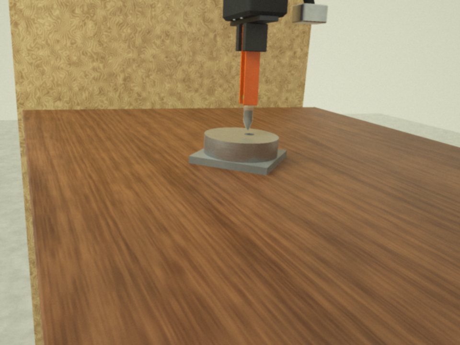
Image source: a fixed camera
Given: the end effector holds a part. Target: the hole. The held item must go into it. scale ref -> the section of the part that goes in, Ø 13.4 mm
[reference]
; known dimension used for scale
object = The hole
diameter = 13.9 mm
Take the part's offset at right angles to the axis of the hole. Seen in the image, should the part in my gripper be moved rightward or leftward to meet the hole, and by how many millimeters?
Rightward, 3.0 mm
